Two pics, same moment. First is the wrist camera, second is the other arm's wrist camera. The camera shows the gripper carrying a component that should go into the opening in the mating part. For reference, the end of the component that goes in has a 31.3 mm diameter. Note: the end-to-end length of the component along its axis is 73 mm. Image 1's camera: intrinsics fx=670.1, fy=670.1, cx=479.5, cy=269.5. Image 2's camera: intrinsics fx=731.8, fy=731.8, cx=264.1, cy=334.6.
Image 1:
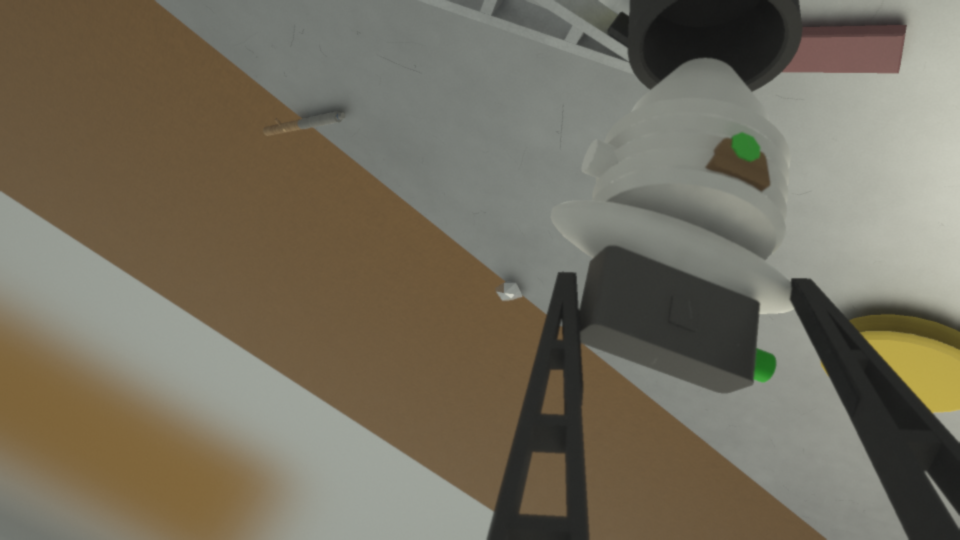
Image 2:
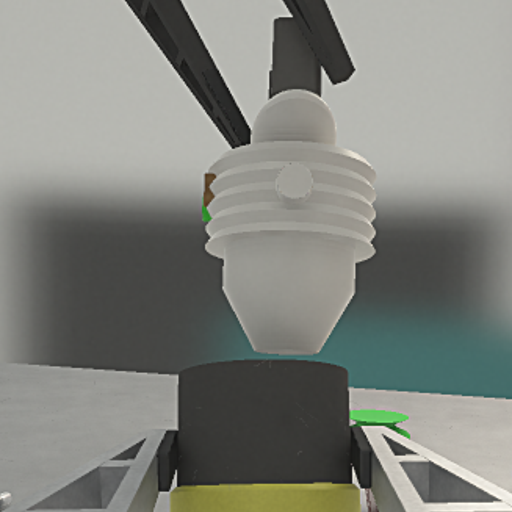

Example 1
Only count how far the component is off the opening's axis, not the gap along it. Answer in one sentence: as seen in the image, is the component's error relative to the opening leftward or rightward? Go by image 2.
Its error is rightward.

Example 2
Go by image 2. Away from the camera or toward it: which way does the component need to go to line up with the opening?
toward

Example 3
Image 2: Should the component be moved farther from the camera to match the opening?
No

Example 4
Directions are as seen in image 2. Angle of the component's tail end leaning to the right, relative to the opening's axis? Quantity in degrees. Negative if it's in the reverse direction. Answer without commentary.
3

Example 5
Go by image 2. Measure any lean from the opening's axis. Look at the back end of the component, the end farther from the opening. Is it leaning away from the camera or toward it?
Toward it

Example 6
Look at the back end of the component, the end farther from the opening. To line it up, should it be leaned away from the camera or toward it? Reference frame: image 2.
Away
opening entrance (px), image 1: (711, 46)
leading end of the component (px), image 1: (703, 81)
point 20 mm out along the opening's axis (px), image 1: (713, 111)
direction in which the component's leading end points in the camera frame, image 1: [0.26, -0.86, 0.43]
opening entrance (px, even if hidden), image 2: (263, 374)
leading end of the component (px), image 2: (286, 352)
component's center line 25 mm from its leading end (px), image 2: (289, 247)
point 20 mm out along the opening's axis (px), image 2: (261, 291)
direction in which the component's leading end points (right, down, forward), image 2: [-0.03, 0.99, -0.10]
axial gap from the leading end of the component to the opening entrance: 6 mm
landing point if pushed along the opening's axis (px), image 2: (287, 375)
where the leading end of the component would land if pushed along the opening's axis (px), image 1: (703, 64)
